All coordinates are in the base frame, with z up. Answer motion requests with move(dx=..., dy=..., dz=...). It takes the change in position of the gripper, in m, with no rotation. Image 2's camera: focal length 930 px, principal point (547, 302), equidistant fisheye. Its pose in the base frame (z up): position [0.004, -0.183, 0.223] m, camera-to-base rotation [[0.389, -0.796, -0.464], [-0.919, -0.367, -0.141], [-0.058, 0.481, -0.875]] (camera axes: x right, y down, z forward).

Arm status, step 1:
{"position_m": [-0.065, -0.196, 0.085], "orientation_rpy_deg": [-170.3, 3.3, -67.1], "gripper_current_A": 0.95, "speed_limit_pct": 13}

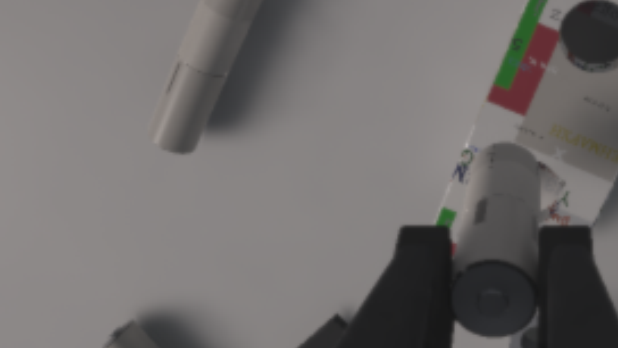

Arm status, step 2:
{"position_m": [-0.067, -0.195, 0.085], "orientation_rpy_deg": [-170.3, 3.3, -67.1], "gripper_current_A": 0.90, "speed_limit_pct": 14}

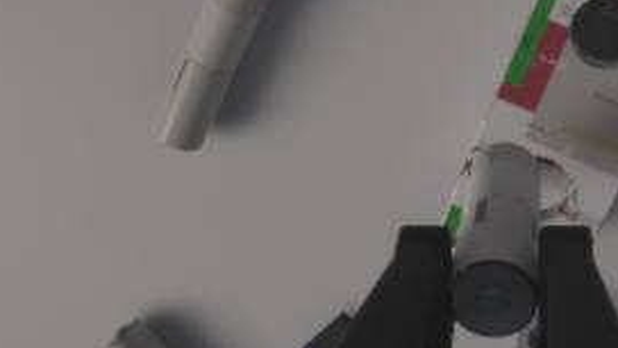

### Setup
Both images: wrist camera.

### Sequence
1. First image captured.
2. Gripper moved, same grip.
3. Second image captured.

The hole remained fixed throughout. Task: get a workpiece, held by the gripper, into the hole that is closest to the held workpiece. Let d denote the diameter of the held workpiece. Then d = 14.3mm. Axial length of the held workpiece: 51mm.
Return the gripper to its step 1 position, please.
move(dx=0.002, dy=-0.001, dz=0.000)

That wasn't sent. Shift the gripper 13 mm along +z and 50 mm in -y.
move(dx=0.000, dy=-0.050, dz=0.013)
